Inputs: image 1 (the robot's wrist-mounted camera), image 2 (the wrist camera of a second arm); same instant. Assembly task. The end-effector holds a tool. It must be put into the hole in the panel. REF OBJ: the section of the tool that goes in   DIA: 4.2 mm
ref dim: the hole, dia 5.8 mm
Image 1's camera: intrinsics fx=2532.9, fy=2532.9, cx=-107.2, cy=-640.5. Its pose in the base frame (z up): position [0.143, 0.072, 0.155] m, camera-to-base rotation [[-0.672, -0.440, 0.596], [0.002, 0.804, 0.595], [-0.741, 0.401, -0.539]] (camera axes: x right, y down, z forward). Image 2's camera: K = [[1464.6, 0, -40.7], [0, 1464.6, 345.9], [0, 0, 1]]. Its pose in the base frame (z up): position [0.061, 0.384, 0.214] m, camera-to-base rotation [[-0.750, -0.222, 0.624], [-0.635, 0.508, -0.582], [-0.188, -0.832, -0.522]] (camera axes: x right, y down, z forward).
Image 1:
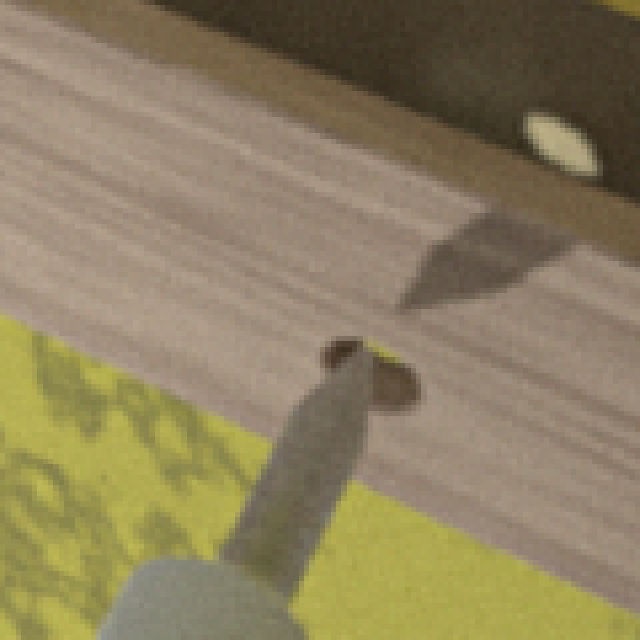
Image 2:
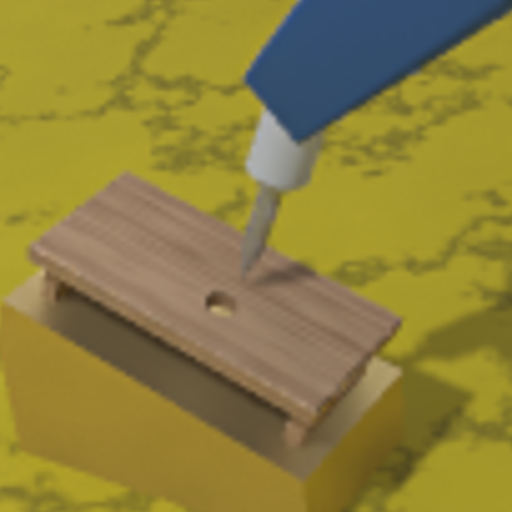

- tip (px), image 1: [367, 349]
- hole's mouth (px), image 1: [372, 377]
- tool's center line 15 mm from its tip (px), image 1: [268, 552]
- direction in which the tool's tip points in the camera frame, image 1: [0.48, -0.37, 0.79]
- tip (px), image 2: [242, 278]
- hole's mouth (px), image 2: [223, 303]
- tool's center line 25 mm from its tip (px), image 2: [285, 151]
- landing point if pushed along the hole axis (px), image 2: [239, 287]
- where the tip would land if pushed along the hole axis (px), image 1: [381, 318]
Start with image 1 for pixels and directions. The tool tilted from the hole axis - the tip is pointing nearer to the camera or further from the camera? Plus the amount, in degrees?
further, 9.8 deg
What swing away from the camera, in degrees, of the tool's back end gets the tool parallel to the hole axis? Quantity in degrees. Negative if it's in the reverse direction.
9.8
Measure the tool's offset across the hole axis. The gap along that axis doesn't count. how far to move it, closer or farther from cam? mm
farther, 5.6 mm
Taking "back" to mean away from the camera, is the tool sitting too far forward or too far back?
too far forward
